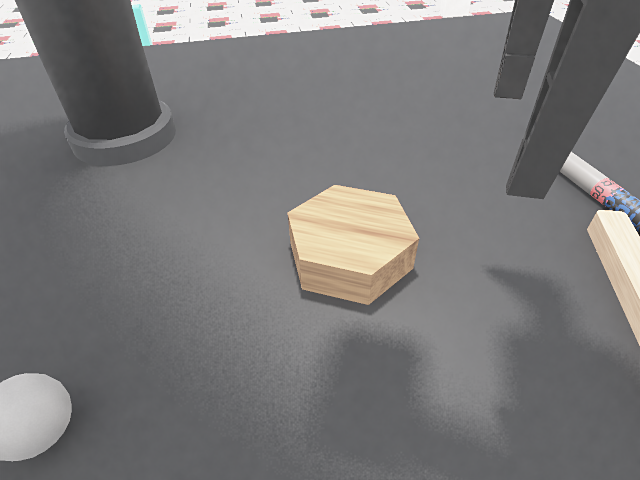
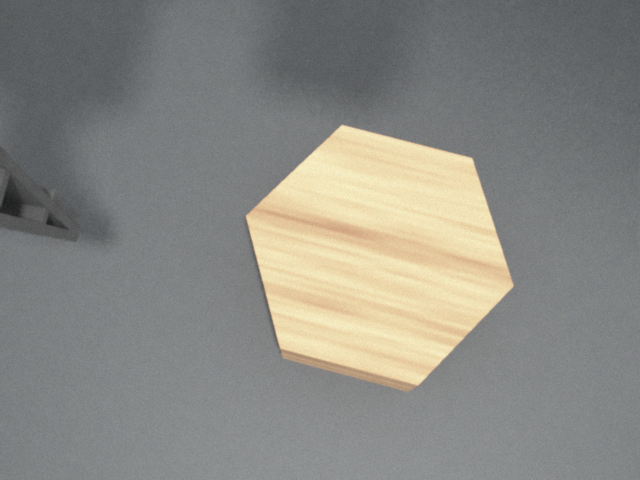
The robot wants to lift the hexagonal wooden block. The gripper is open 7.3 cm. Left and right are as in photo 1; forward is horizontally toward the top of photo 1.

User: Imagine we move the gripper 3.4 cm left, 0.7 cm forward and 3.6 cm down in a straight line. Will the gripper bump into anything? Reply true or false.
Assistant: false
